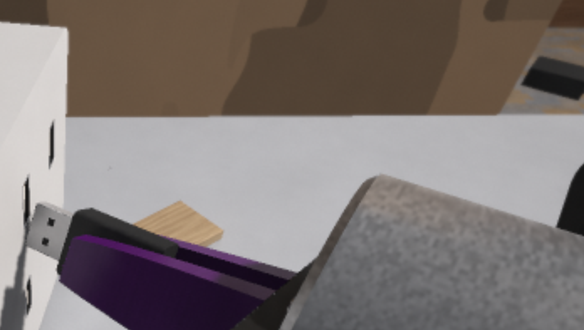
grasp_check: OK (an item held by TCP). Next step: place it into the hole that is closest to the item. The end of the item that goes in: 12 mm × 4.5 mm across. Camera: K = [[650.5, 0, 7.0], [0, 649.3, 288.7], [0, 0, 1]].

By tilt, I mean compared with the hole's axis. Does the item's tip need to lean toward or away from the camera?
It needs to lean toward the camera.

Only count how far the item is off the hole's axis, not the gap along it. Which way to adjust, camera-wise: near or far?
Near.

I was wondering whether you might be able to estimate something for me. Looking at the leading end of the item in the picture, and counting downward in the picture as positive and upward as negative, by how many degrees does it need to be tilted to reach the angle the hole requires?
+13°

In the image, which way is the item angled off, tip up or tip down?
Tip up

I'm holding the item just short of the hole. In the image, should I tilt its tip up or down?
Down

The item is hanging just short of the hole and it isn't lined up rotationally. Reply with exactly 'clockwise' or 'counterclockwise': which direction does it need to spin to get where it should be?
counterclockwise

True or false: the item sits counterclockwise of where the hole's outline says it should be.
False.

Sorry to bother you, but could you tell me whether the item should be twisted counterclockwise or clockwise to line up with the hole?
Counterclockwise

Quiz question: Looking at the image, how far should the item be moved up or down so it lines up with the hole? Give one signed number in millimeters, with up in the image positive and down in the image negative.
+5.2 mm

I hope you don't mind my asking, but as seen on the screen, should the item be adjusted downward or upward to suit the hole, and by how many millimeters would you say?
Upward, 5.2 mm

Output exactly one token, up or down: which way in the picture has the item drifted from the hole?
down
